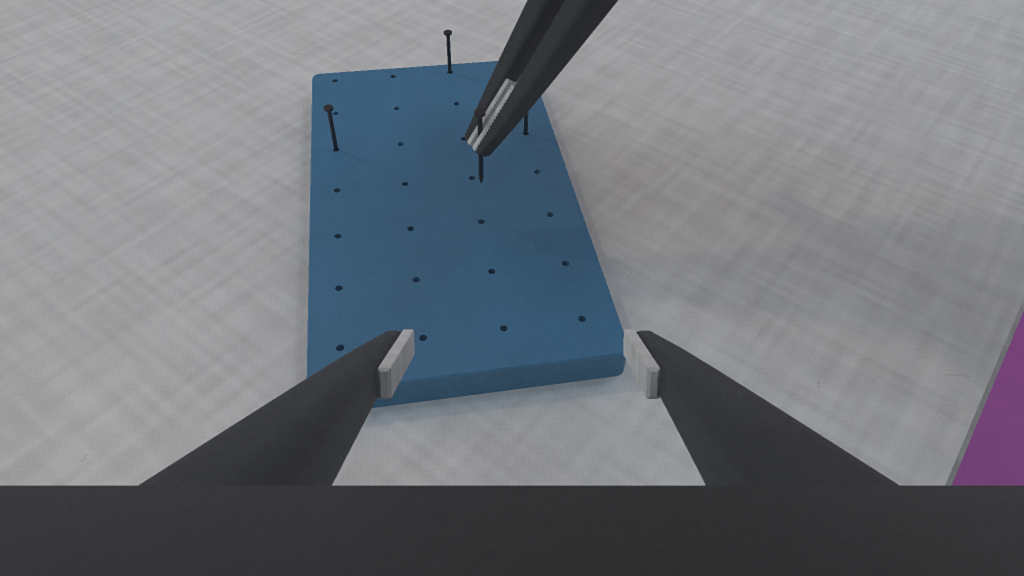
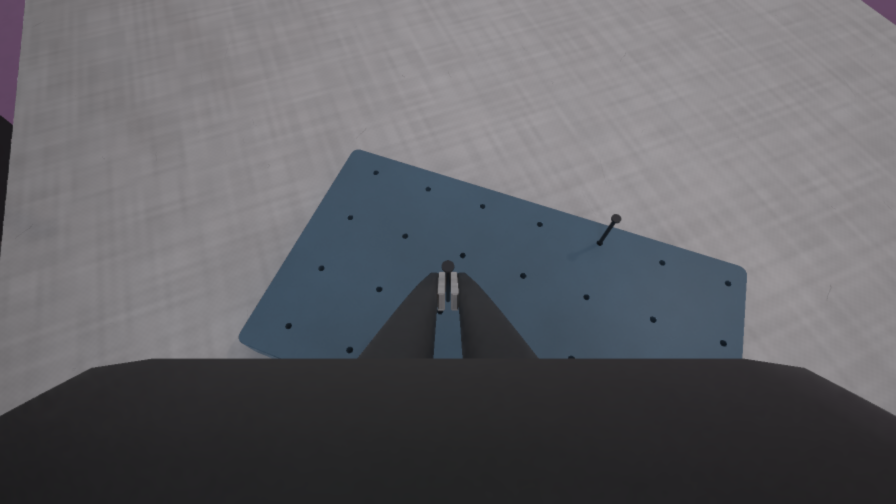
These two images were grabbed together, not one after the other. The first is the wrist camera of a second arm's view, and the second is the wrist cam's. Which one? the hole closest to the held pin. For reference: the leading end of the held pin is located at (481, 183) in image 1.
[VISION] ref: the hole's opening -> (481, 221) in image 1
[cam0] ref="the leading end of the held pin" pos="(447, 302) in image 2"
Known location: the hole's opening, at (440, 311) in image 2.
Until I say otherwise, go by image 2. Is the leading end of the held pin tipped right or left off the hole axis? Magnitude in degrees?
0°
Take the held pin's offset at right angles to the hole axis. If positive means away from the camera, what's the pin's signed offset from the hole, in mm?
-2.1 mm
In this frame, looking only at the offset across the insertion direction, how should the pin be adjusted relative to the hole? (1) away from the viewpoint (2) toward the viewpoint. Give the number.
1
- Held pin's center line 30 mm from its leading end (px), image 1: (479, 116)
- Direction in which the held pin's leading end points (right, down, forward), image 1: [-0.02, 0.68, 0.73]
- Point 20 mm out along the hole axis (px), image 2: (439, 293)
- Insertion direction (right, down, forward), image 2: [0.00, 0.46, 0.89]
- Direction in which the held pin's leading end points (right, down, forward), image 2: [0.00, 0.46, 0.89]
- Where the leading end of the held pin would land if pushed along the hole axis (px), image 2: (447, 315)
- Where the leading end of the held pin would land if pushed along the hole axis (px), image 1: (481, 215)
